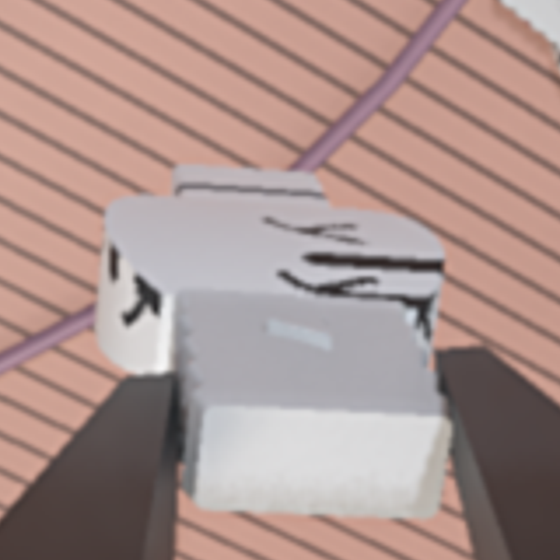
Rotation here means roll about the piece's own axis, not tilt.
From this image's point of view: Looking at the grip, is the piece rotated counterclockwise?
No
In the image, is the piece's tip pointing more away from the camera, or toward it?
Away
